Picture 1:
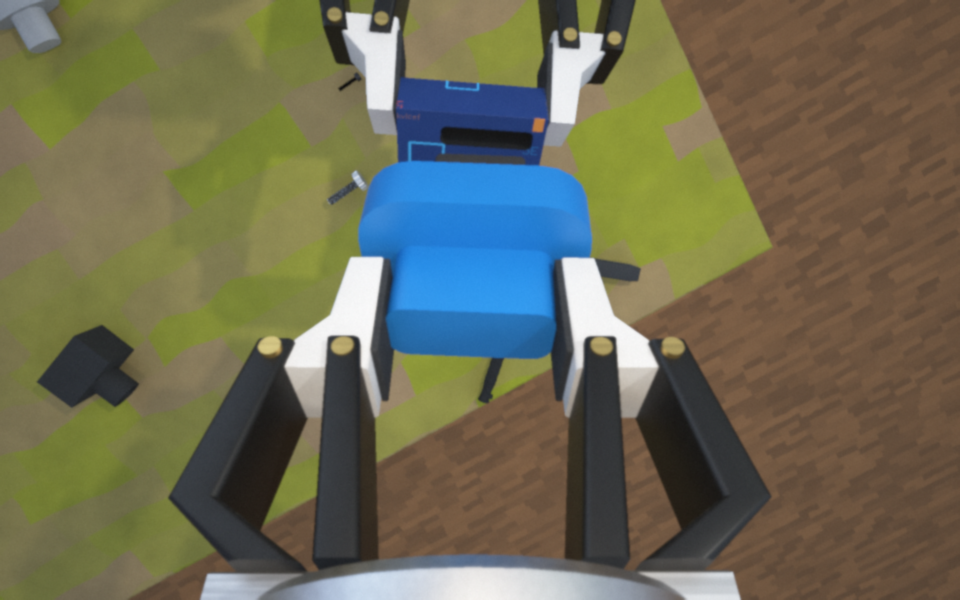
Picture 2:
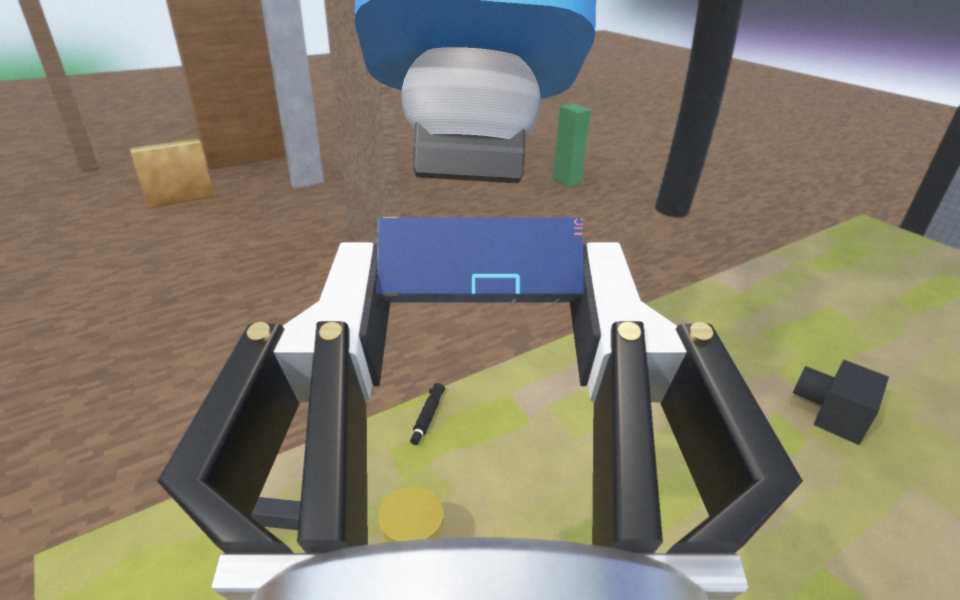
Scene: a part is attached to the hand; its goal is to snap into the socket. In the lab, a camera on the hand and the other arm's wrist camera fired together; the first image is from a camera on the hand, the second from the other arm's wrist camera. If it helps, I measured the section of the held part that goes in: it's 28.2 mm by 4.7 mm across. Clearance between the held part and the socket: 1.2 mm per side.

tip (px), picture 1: [480, 160]
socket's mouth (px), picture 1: [486, 138]
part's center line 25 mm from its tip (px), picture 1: [477, 214]
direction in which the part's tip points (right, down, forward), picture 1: [0.04, -0.77, 0.63]
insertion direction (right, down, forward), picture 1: [0.00, -0.78, 0.62]
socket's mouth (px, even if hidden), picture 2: [459, 226]
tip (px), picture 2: [468, 177]
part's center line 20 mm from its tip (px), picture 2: [471, 102]
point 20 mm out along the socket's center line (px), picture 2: [460, 149]
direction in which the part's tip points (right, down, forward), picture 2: [-0.04, 1.00, -0.09]
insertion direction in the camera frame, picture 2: [0.00, 0.99, -0.10]
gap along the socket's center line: 12.4 mm
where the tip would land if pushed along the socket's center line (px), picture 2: [468, 225]
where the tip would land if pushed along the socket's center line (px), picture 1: [480, 137]
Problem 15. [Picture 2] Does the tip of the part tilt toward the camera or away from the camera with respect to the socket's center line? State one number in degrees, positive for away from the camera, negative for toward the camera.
+1
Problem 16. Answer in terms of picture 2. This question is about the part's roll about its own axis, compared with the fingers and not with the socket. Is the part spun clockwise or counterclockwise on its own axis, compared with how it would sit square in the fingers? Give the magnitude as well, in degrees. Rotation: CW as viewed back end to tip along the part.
0°
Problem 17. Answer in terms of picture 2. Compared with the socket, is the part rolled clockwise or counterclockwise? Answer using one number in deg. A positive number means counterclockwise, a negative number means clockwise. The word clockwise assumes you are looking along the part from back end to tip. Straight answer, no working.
+4
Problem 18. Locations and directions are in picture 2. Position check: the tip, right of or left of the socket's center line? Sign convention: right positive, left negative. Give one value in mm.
+2.1
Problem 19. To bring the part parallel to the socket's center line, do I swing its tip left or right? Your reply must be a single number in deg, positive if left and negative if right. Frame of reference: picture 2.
-2
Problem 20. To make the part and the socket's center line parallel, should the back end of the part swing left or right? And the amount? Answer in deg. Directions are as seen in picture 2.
2° left
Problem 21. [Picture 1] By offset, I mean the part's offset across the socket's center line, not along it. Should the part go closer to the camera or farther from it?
Farther
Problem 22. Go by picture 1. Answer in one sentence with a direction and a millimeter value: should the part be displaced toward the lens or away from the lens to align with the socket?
It should be displaced 0.7 mm away from the lens.
